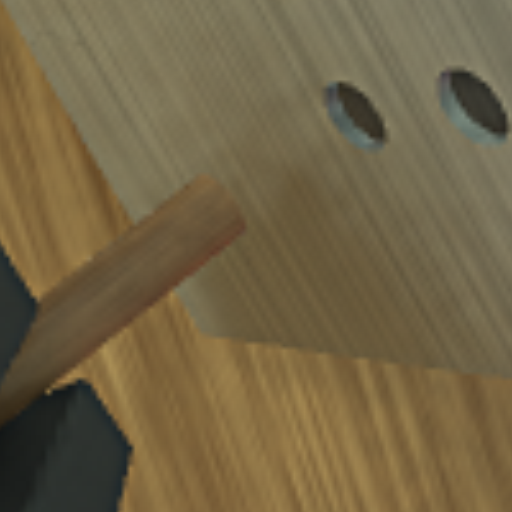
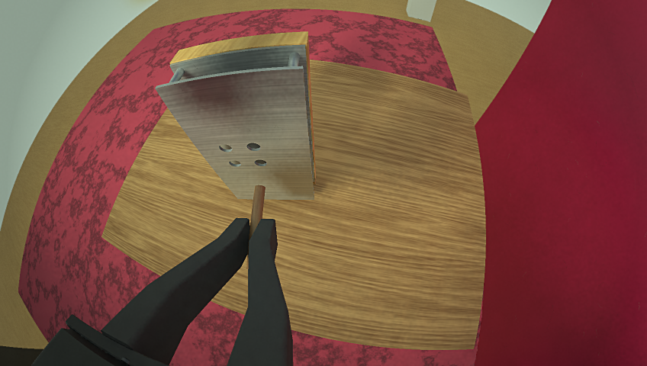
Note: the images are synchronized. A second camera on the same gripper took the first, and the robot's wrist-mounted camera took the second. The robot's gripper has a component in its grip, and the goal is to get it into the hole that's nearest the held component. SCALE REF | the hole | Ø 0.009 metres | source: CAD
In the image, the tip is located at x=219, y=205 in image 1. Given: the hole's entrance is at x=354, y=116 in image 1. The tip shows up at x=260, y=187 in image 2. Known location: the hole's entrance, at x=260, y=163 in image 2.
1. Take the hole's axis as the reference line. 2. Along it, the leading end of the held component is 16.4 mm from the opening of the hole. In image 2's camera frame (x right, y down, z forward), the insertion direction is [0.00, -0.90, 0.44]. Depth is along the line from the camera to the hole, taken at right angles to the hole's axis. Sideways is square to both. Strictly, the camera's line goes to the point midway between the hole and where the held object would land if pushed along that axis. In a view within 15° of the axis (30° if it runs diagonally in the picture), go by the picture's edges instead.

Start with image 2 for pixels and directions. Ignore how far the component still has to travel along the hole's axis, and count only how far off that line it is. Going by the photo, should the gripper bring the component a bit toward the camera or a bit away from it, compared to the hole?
A bit toward the camera, 5.1 mm.
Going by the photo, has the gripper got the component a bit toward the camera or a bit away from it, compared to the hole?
A bit away from the camera, 5.1 mm.
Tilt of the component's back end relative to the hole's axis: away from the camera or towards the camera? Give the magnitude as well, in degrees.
0 degrees
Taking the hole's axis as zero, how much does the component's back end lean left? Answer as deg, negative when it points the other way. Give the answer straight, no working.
0
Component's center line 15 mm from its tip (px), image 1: x=113, y=288
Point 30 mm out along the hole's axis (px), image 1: x=147, y=281
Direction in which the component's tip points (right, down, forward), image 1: [0.66, -0.52, 0.55]
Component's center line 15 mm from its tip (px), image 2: x=257, y=207
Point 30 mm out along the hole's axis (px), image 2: x=255, y=202
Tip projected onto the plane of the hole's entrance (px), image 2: x=262, y=166
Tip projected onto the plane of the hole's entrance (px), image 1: x=327, y=120
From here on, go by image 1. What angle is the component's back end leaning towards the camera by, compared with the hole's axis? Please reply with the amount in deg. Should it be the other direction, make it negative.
0
